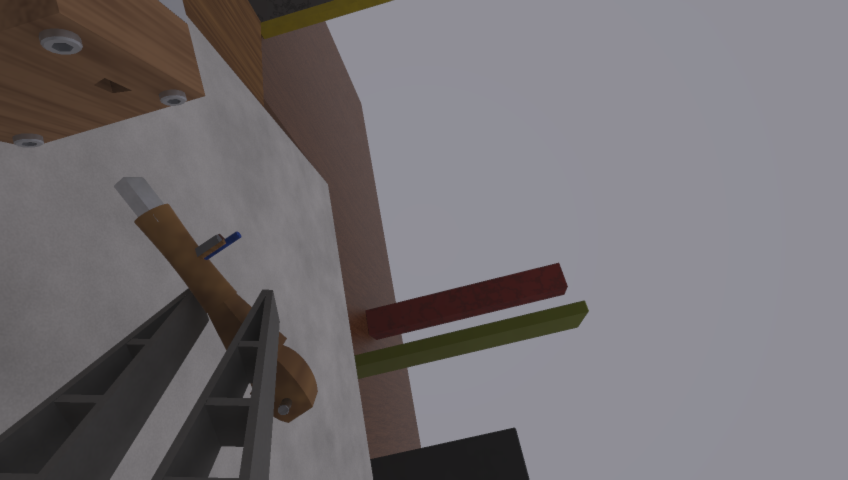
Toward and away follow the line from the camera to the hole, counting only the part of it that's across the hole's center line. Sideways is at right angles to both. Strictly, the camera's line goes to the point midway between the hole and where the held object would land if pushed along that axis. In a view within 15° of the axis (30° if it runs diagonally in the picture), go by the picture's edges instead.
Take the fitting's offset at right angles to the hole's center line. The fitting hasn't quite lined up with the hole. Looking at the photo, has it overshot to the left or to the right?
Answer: It has overshot to the left.

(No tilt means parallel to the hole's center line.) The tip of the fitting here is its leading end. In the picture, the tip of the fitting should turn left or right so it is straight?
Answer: right
